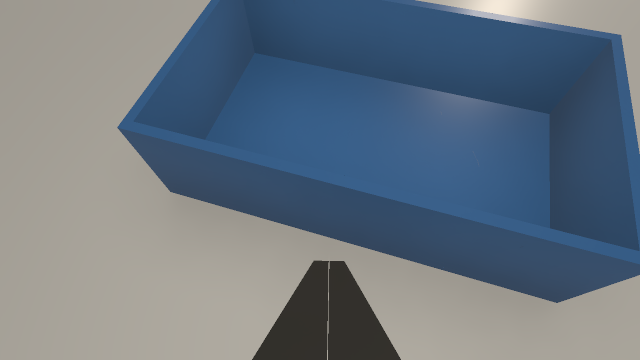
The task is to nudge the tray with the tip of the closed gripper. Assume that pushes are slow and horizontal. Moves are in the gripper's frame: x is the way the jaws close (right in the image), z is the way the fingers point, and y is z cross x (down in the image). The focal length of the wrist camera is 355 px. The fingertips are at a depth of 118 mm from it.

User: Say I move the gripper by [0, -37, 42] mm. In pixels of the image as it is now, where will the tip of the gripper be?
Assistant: [330, 132]

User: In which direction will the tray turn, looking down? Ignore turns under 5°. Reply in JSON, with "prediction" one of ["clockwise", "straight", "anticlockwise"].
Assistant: {"prediction": "clockwise"}

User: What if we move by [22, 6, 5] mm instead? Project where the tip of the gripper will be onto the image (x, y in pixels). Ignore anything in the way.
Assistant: [390, 276]

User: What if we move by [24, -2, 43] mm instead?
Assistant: [383, 209]
